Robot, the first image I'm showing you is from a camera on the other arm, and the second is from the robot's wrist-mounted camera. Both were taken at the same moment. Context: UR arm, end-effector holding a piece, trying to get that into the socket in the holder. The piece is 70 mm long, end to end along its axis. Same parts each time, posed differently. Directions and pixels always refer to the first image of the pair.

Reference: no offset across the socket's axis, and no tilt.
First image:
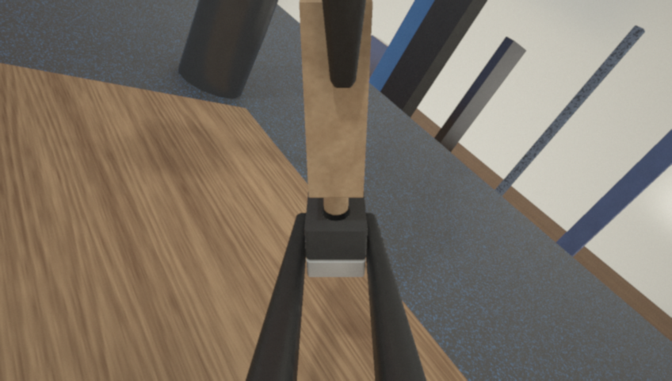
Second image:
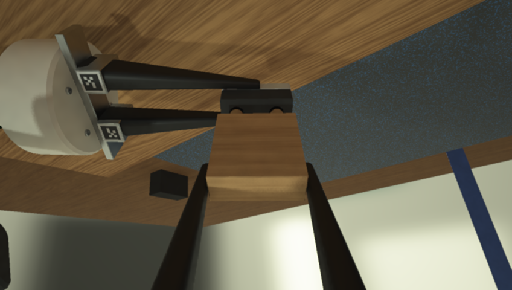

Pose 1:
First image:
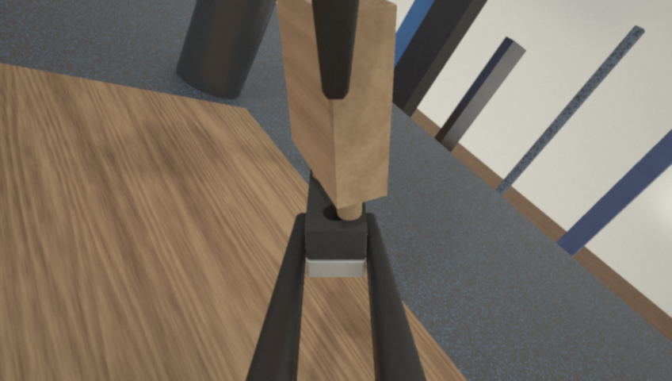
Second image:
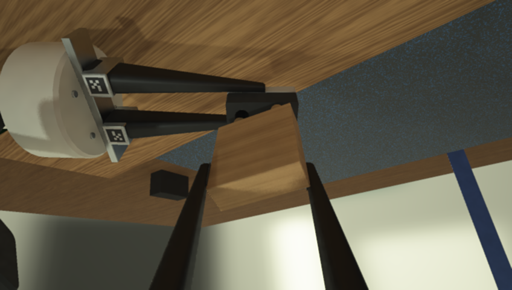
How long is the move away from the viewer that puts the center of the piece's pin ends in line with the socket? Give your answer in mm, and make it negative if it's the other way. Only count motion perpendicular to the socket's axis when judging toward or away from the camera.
3
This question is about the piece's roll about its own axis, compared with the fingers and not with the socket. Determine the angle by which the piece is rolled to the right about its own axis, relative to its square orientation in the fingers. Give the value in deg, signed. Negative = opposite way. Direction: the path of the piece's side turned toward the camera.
22
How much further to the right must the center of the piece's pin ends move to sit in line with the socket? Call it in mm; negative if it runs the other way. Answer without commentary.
0
